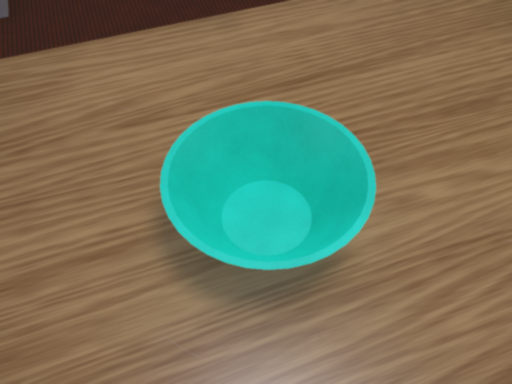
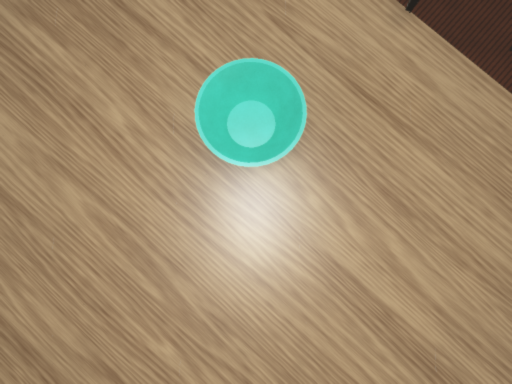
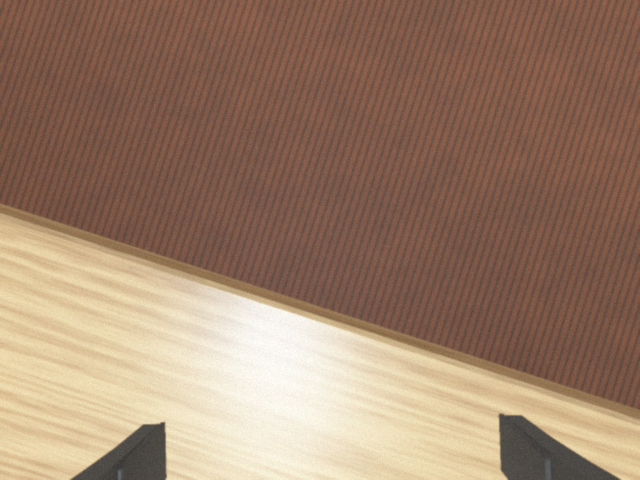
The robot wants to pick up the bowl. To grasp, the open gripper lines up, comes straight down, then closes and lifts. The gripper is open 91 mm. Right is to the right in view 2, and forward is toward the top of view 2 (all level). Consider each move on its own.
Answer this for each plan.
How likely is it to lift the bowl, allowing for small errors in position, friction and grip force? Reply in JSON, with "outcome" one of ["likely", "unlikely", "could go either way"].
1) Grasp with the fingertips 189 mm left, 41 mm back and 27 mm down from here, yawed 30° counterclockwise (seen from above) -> {"outcome": "could go either way"}
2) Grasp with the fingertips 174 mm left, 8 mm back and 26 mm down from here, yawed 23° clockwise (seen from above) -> {"outcome": "unlikely"}
